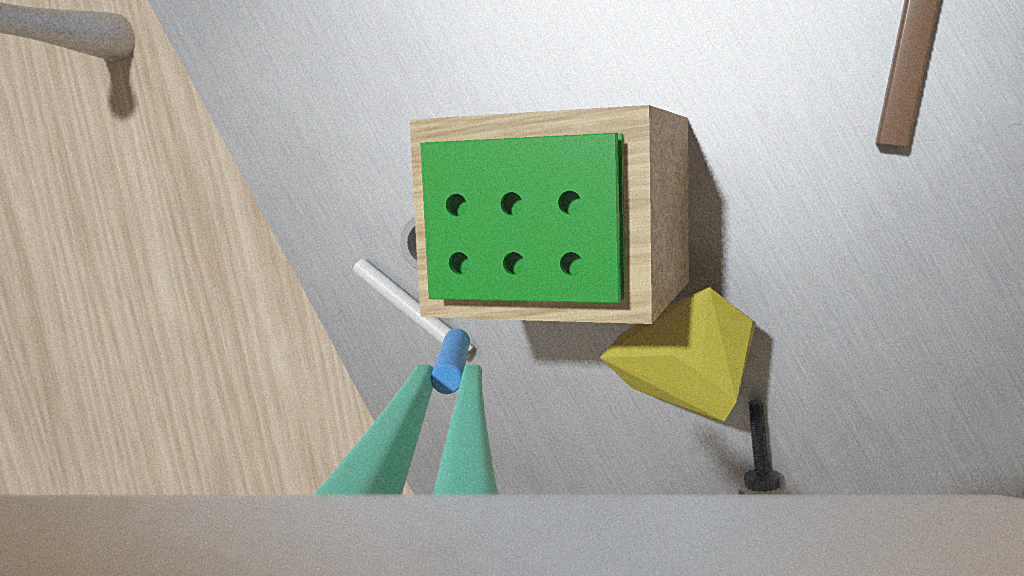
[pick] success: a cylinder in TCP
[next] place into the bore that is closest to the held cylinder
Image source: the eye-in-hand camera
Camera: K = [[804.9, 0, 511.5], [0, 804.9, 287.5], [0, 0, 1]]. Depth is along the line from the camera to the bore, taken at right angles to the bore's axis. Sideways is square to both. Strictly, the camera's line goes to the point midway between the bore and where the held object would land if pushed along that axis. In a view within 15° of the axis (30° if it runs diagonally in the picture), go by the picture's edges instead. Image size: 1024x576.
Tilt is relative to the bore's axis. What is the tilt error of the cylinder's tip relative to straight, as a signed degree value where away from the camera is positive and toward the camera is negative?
+17°
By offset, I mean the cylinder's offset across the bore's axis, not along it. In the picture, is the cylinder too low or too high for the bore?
It's too low in the picture.
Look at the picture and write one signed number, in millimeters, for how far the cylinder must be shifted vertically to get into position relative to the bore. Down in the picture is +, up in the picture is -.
-4 mm
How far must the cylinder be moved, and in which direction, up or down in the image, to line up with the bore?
4 mm up
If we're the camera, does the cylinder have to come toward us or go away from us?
toward us
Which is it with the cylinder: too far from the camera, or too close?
Too far from the camera, 4 mm.
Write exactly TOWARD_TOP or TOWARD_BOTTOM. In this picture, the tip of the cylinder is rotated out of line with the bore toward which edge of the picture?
TOWARD_TOP
